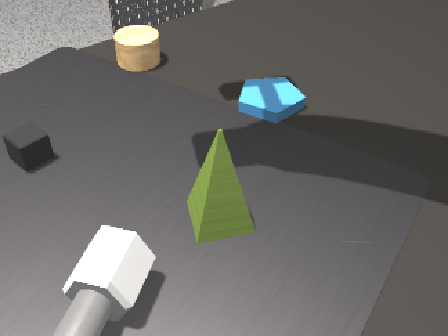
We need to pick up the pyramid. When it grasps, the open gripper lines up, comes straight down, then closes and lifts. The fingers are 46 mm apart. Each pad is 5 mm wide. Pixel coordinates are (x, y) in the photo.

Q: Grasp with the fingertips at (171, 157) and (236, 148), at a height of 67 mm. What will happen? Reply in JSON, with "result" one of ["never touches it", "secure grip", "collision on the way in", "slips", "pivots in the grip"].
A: {"result": "secure grip"}
